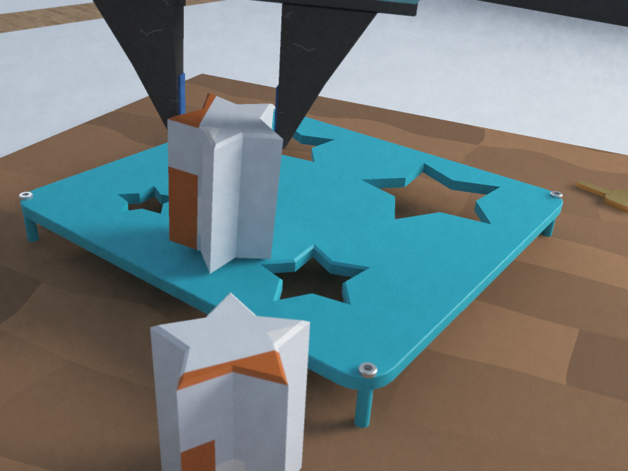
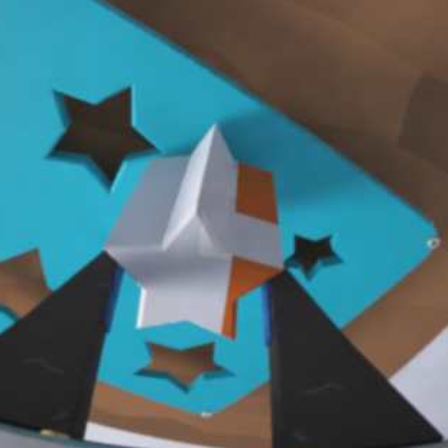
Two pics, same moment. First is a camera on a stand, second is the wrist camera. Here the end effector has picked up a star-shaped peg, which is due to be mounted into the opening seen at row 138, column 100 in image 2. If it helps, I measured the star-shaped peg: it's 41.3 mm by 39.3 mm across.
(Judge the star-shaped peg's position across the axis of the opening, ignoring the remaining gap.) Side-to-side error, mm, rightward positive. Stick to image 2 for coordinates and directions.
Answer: 40 mm
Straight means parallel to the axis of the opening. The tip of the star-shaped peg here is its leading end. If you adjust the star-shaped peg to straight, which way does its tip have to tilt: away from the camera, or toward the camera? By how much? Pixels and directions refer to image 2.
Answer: Toward the camera, 7 degrees
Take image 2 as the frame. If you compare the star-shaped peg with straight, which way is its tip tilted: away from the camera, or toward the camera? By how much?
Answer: Away from the camera, 7 degrees
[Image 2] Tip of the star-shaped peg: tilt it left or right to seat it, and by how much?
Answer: Left by 6°
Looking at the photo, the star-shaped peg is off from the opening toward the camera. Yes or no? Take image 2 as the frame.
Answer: No
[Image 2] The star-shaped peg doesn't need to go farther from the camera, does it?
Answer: No, it doesn't.
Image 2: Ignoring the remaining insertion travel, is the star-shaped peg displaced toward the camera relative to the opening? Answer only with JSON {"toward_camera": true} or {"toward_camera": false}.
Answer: {"toward_camera": false}
